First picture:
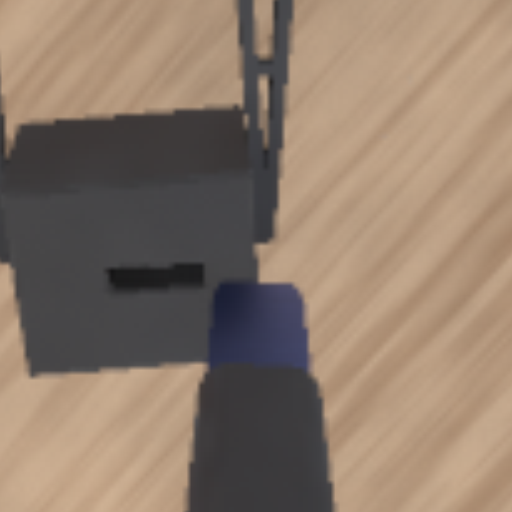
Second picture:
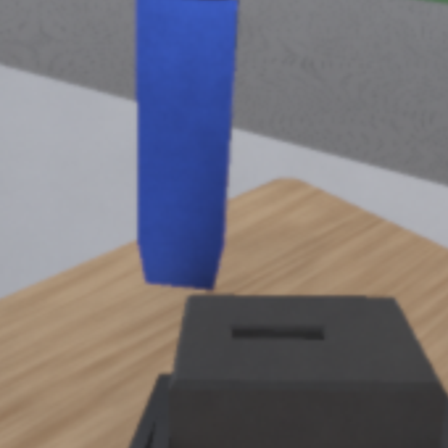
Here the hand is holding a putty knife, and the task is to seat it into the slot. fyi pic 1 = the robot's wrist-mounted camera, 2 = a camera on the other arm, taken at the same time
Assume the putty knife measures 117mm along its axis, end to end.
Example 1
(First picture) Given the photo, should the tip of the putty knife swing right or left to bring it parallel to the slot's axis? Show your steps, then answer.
Tip at [257, 285]
50 mm back along its center line: [258, 420]
If it were straight, that would be at [282, 467]
The difference has a component of 22.0 px left
At about 8.25 px/mm, that's 22.0 / 8.25 = 2.7 mm
Its tail end leans asin(2.7 / 50) = 3° that way, so its tip points right
Final answer: Left

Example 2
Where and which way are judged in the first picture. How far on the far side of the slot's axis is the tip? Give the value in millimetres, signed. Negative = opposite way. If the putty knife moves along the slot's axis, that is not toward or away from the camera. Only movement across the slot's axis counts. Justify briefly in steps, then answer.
The first picture: tip at [257, 285], slot at [156, 278]
The second picture: tip at [180, 285], slot at [277, 332]
Let g be the gap along the axis, d the offset away from the first picture's camera, and s the offset to the right in the first picture
s ≈ 16.0 mm
In the first picture it looks 0.9 mm out along the axis: 0.44 g + 0.9 d - 0.08 s = 0.9
In the second picture it looks 6.8 mm out along the axis: 0.9 g + 0.43 d - 0.02 s = 6.8
Solving: g = 8.8 mm, d = -1.9 mm
Final answer: -1.9

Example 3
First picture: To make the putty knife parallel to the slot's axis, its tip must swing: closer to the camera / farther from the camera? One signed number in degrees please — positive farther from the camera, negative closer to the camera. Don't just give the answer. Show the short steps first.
If it were straight, the putty knife would be seen about 27° from end-on
It's seen about 19° from end-on
Its tail end leans 27 - 19 = 8° closer to the camera, so its tip points farther from the camera
Final answer: -8
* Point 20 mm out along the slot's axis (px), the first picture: [155, 337]
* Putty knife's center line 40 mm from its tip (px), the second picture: [187, 30]
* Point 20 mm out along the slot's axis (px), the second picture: [281, 216]
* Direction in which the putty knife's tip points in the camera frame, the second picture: [-0.06, 0.91, 0.42]
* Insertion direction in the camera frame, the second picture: [-0.01, 0.96, 0.29]
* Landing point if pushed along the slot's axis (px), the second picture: [180, 335]
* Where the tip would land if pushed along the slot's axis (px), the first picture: [254, 261]
